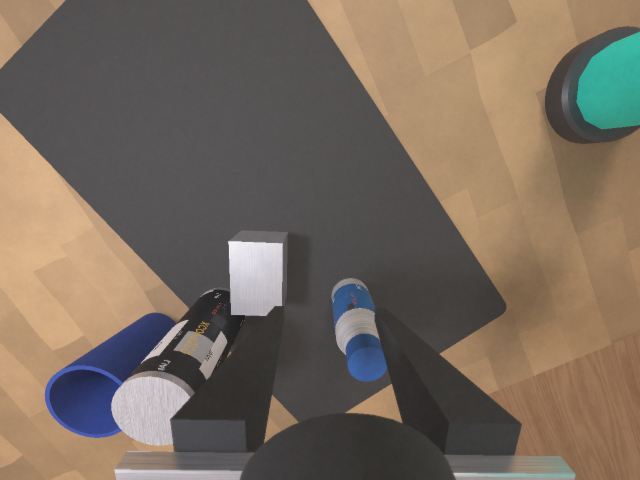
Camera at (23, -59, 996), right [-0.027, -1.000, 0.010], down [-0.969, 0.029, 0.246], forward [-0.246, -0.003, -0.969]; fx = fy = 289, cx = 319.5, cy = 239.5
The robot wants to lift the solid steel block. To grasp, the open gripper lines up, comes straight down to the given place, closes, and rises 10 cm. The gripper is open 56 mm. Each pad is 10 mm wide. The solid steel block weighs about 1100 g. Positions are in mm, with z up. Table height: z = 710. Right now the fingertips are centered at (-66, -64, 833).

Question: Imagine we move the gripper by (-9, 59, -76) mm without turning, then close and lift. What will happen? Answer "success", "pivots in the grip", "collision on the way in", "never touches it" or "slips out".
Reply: never touches it

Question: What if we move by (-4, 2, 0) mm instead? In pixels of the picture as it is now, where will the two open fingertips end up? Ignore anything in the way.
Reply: (281, 317) and (371, 318)

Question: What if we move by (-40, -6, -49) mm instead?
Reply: (300, 327) and (369, 328)

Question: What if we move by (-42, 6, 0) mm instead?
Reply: (279, 370) and (364, 371)

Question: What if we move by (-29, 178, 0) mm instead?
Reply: (9, 361) and (97, 362)
